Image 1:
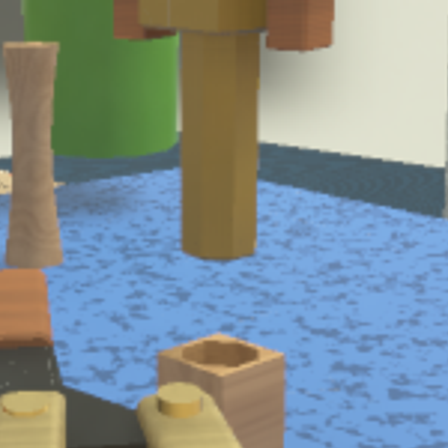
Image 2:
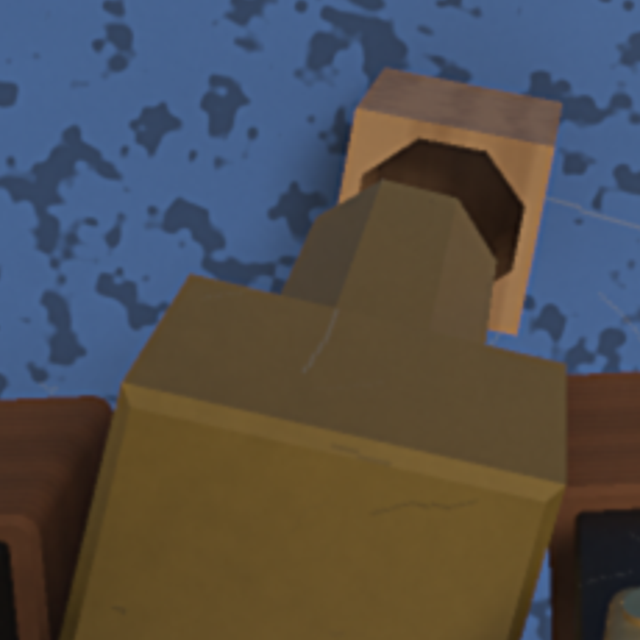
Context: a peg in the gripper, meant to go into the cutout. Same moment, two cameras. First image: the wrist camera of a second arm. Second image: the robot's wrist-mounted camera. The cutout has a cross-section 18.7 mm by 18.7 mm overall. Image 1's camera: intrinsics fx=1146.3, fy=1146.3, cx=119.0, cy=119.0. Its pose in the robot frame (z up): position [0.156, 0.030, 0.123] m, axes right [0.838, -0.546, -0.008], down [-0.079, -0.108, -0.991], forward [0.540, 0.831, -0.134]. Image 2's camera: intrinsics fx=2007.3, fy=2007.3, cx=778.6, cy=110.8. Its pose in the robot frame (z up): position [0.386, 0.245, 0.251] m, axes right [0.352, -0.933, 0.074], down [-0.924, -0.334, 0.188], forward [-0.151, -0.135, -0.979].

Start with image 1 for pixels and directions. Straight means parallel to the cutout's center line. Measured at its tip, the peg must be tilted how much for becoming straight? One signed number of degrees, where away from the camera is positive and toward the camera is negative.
-2.2°

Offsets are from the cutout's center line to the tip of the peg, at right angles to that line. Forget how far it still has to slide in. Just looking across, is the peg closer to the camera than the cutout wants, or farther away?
farther away
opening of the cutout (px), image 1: (220, 353)
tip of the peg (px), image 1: (218, 251)
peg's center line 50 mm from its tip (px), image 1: (221, 49)
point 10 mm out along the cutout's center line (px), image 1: (220, 314)
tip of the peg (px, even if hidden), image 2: (398, 271)
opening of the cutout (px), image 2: (437, 223)
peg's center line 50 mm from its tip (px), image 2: (344, 461)
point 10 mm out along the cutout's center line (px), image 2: (429, 245)
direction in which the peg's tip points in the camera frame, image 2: [-0.10, -0.22, 0.97]
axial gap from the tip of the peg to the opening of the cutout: 25.3 mm
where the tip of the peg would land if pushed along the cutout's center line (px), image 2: (423, 211)
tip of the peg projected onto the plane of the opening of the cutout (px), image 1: (218, 350)

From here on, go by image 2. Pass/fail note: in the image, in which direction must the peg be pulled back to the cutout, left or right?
Right

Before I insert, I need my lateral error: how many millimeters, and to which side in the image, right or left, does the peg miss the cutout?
1.5 mm, left
